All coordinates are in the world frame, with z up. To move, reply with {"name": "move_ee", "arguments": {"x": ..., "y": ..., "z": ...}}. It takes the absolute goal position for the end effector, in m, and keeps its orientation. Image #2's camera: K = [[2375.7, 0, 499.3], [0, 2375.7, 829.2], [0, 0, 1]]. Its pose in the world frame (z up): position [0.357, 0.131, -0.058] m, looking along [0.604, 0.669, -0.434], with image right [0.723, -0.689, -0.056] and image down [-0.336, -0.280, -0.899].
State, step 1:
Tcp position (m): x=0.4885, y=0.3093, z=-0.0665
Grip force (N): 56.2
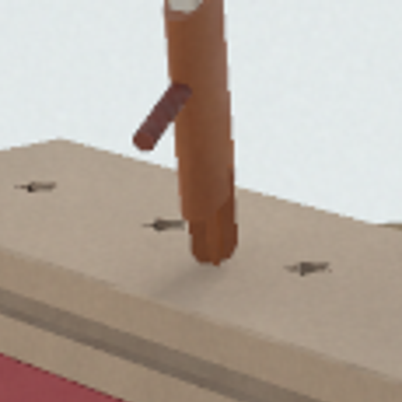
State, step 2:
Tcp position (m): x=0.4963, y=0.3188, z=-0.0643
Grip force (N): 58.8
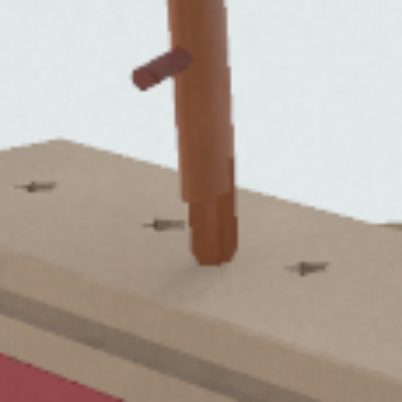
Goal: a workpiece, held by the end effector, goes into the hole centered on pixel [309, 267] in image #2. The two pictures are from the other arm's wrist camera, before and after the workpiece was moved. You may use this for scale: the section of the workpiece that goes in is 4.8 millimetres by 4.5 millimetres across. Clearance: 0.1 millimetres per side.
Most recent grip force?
58.8 N
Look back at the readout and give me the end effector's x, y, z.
x=0.4963, y=0.3188, z=-0.0643
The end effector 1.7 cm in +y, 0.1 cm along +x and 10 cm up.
{"name": "move_ee", "arguments": {"x": 0.4973, "y": 0.3358, "z": 0.0357}}
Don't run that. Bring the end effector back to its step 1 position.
{"name": "move_ee", "arguments": {"x": 0.4885, "y": 0.3093, "z": -0.0665}}
